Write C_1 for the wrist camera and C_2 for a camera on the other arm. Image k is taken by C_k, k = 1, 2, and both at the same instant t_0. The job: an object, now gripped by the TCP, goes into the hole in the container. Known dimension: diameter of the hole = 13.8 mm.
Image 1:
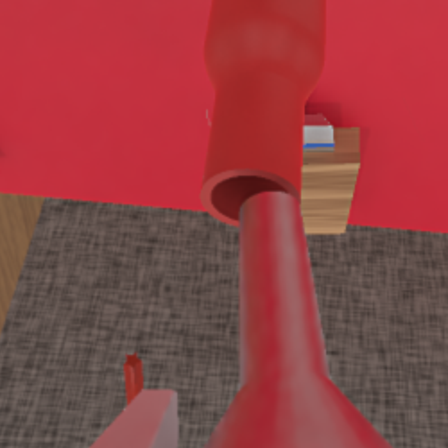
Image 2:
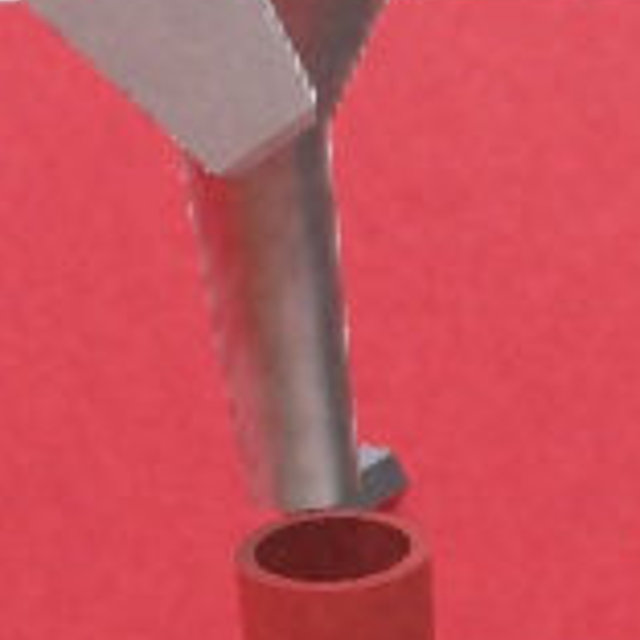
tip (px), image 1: [270, 211]
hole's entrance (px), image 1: [250, 200]
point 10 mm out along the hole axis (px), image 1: [245, 250]
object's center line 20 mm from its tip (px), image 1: [279, 319]
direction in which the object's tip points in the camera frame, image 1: [-0.11, -0.68, 0.73]
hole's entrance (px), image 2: [332, 548]
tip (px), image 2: [304, 494]
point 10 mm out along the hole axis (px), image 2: [324, 441]
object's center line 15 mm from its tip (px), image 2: [280, 326]
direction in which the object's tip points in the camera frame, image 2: [0.09, 0.93, 0.37]
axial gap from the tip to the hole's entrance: 3.7 mm
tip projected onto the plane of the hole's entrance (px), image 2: [307, 533]
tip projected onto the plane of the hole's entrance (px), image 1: [271, 193]
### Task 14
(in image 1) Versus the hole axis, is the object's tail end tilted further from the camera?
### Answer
no
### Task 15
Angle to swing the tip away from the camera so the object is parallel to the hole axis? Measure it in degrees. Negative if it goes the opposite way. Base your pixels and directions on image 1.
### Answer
-4
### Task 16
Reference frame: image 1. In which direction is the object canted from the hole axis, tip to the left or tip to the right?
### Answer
left
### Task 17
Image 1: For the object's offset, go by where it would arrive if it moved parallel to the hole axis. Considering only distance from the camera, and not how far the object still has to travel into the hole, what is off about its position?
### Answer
It is too close to the camera
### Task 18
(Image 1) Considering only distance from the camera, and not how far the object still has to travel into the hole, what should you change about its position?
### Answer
Move it farther from the camera
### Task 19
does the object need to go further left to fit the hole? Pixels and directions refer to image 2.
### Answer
no
